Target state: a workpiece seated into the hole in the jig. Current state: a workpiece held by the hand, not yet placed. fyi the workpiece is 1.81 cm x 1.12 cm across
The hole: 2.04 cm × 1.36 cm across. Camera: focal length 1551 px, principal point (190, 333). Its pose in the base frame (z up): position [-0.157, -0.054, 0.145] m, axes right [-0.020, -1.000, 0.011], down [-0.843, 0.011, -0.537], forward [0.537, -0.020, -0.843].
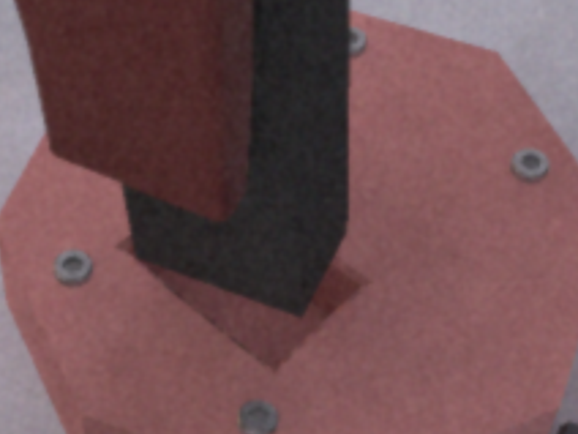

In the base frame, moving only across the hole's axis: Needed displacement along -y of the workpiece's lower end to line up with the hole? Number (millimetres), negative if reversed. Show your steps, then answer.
Move right ≈ 0.3 mm, along [-0.09, -1.00, 0.00]
Move to the far side ≈ 0.8 mm, along [1.00, -0.09, 0.00]
y: 0.3 × -1.0 + 0.8 × -0.09 = -0.4 mm
So: 0.4
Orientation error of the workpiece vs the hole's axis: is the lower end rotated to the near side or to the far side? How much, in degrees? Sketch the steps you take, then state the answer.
Lower end at (241, 244)
10 mm back along its center line: (236, 182)
If it were straight, that would be at (245, 181)
The difference has a component of 1.4 px to the near side
At about 8.43 px/mm, that's 1.4 / 8.43 = 0.2 mm
Its rear end leans asin(0.2 / 10) = 1° that way, so its lower end points to the far side
So: far side, 1 degree
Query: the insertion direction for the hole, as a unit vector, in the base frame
[0.00, 0.00, -1.00]
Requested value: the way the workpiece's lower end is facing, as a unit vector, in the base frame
[0.01, -0.09, -1.00]
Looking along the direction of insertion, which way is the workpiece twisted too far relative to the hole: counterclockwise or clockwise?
counterclockwise
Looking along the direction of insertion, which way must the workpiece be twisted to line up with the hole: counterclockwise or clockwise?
clockwise
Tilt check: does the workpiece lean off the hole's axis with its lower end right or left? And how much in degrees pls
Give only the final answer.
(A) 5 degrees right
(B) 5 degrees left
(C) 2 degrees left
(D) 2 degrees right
A
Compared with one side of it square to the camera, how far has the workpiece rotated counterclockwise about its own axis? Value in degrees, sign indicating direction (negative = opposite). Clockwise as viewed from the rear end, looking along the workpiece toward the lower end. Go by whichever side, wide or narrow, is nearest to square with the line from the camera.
-29
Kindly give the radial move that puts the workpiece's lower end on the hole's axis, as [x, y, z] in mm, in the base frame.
[0.7, -0.3, 0.0]
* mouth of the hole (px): (242, 264)
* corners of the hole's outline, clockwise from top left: (125, 246), (215, 171), (362, 282), (272, 364)
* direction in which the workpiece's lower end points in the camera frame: [0.08, 0.53, 0.85]
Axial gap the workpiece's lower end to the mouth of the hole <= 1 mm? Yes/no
no
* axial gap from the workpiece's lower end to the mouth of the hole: 4.6 mm
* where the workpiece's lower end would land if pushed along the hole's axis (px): (239, 270)
